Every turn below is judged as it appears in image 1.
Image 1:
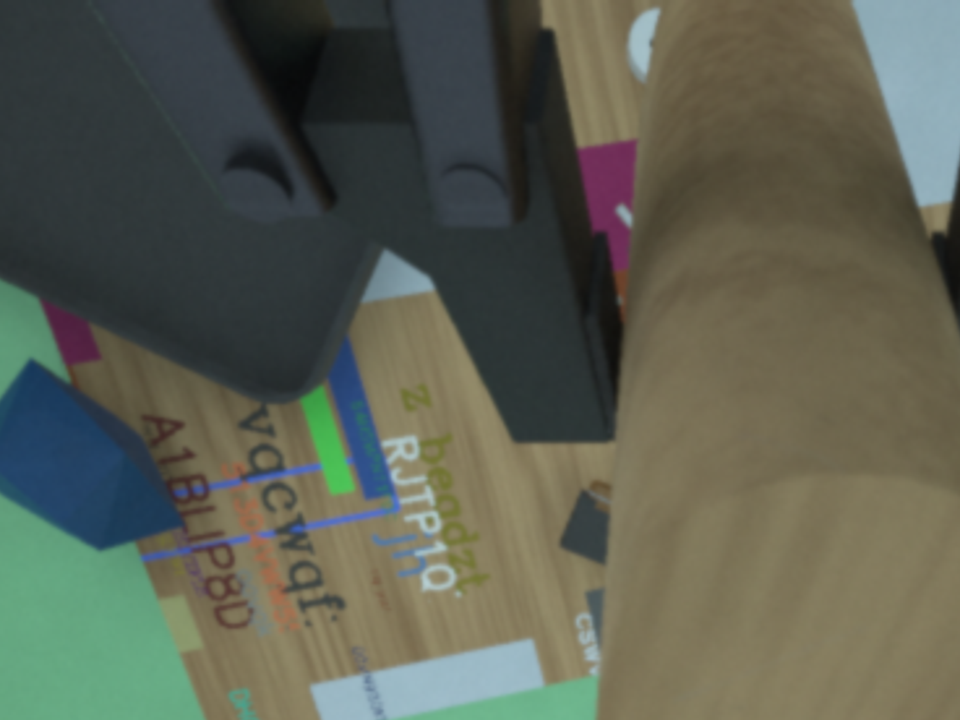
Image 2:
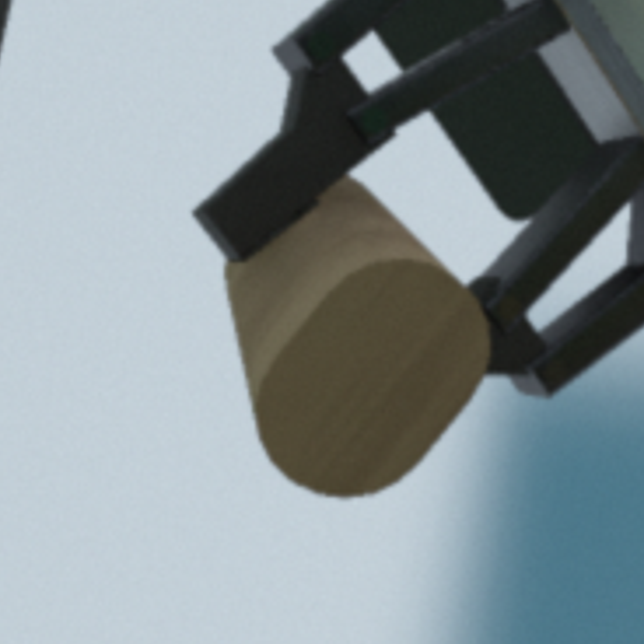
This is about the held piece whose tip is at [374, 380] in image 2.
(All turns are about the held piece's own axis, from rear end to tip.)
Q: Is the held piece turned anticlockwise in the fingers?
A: no
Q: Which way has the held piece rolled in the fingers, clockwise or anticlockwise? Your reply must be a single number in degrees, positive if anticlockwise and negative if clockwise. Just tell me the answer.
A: -15
